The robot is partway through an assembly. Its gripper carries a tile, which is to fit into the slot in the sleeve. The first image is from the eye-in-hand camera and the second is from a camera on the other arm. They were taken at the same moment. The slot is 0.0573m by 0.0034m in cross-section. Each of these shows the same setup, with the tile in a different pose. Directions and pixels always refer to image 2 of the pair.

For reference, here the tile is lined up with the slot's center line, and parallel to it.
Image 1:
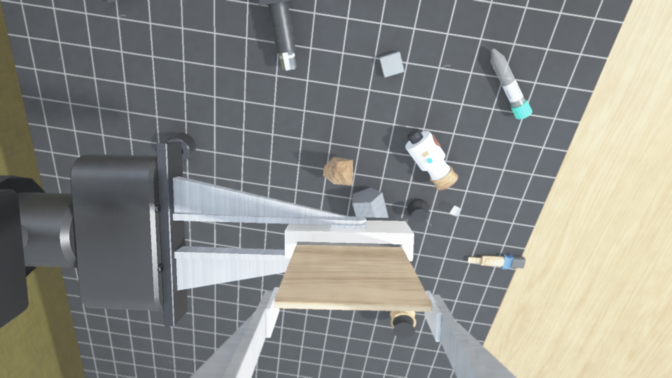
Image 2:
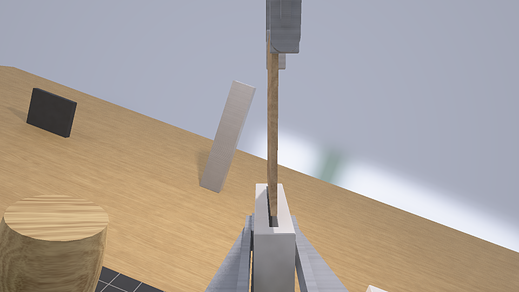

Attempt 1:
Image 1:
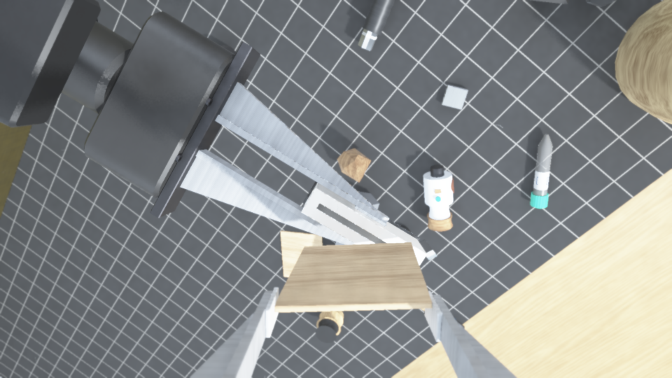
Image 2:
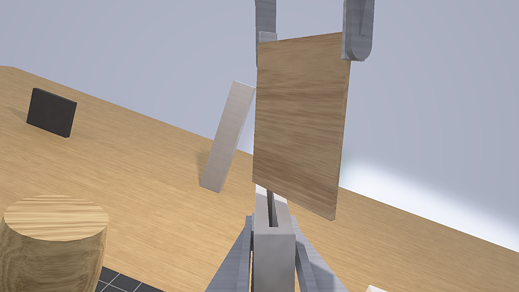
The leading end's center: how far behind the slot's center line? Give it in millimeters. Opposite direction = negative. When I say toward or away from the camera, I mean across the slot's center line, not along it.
+0.6
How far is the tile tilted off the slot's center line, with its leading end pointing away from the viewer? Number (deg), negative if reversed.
+3
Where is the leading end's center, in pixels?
(287, 198)
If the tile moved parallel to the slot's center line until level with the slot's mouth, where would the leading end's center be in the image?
(287, 202)
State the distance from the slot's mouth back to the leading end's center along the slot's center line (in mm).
2.0

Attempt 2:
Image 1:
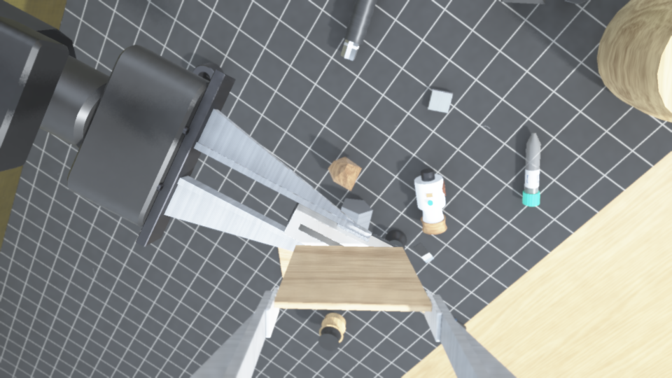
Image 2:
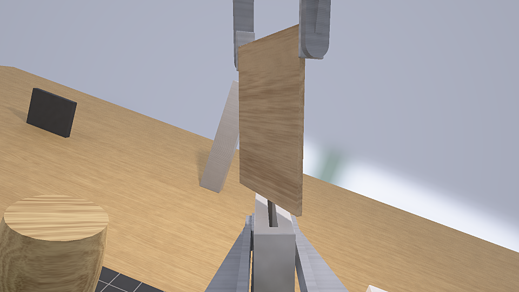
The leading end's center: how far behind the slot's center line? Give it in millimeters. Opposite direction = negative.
-0.2
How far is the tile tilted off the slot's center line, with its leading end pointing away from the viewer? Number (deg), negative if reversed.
0
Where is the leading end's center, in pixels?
(265, 196)
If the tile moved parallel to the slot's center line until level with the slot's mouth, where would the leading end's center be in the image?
(265, 202)
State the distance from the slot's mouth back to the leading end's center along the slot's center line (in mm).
2.8

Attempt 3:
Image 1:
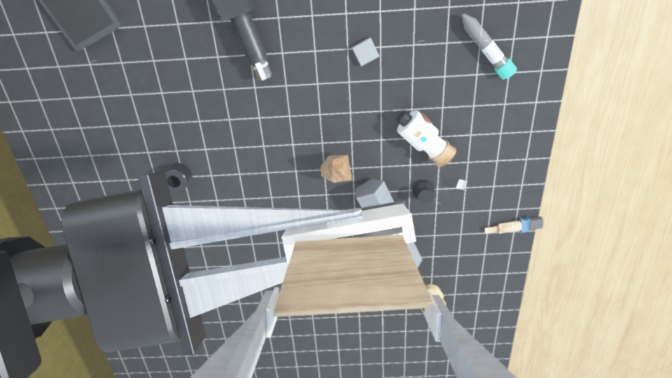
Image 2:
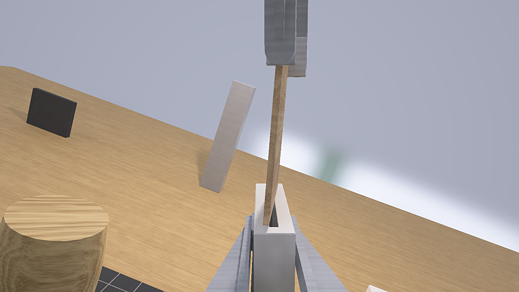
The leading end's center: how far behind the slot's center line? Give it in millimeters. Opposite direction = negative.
+0.1
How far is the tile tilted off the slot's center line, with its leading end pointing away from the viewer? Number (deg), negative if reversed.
+1
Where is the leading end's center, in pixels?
(271, 201)
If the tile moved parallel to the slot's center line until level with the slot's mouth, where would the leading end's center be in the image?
(271, 202)
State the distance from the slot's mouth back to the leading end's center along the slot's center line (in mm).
0.3

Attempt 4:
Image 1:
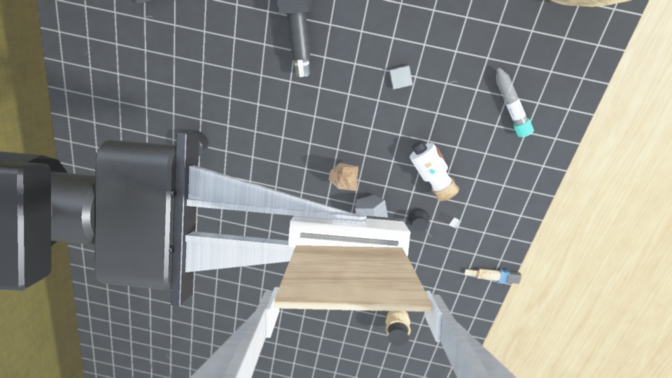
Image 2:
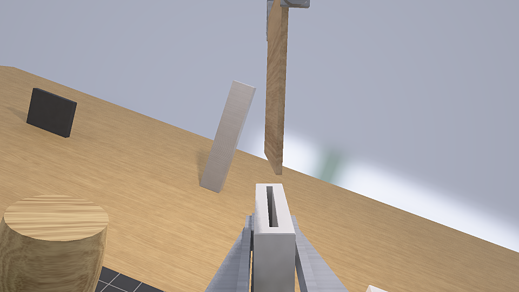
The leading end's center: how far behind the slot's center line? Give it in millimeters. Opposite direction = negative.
+0.2
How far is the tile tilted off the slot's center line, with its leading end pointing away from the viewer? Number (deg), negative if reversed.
-1
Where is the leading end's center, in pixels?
(271, 161)
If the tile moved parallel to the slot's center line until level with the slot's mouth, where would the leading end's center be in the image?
(271, 202)
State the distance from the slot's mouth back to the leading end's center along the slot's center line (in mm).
19.3

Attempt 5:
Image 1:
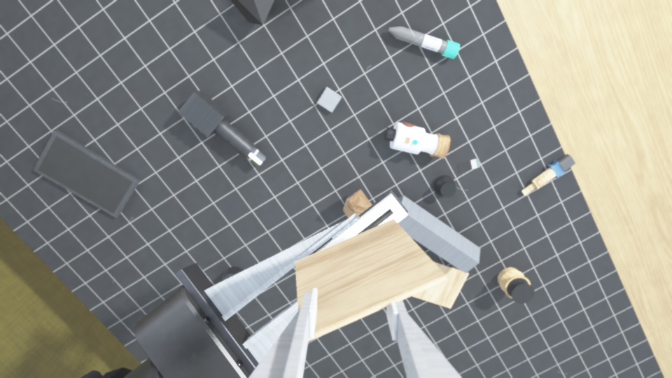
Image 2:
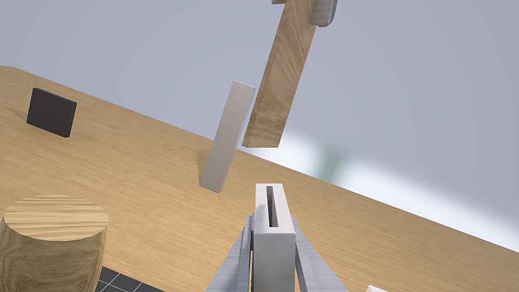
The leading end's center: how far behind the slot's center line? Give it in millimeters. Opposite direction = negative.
+0.2
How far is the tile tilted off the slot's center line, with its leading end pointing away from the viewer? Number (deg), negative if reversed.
-4
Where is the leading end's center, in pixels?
(263, 146)
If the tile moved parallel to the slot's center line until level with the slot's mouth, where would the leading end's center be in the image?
(263, 202)
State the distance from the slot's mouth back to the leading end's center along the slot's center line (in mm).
26.2
